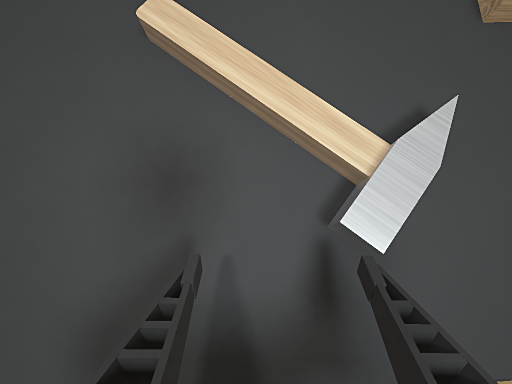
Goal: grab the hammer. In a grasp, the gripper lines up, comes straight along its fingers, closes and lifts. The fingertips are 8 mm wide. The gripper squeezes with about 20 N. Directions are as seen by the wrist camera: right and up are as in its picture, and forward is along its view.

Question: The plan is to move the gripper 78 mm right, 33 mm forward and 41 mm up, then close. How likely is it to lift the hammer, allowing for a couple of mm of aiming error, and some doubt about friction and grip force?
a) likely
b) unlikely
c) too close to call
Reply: b

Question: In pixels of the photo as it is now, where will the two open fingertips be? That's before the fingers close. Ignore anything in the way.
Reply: (354, 173) and (476, 174)
